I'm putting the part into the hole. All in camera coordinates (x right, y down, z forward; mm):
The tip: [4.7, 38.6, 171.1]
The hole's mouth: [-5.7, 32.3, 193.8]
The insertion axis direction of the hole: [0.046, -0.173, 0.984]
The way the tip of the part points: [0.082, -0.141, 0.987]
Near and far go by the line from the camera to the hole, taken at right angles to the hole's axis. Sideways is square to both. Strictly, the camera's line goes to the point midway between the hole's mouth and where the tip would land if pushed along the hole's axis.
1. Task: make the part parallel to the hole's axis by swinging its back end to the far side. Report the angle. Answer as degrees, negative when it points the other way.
2
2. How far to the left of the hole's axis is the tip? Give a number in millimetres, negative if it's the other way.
-12
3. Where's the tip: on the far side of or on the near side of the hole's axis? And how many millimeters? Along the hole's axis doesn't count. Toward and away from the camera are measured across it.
Far side, 1 mm
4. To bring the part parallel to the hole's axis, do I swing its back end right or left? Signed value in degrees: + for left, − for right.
-2
